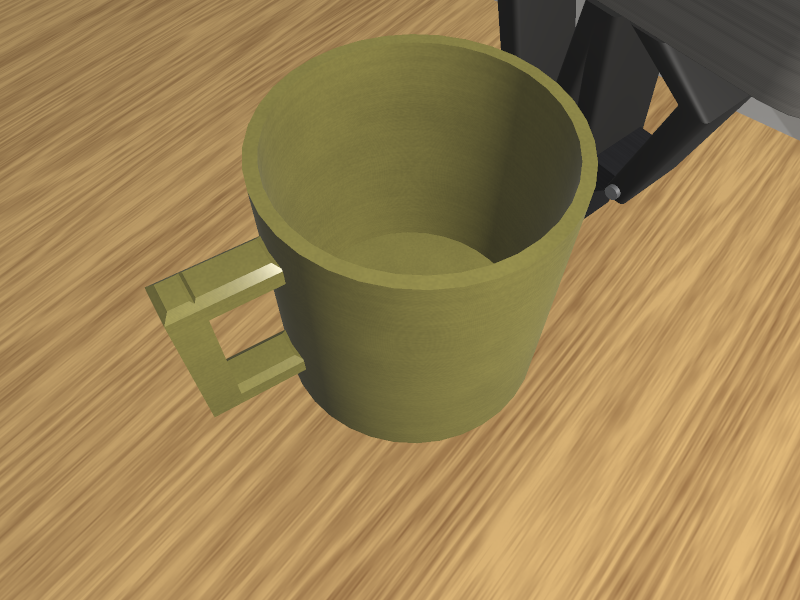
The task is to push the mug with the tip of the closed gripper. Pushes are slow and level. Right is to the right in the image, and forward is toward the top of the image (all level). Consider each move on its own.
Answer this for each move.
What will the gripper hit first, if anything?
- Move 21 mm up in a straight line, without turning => Nothing
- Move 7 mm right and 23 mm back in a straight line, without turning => Nothing
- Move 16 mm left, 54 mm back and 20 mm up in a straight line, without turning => The mug
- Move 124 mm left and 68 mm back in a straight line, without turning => The mug
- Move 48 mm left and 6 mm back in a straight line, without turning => The mug
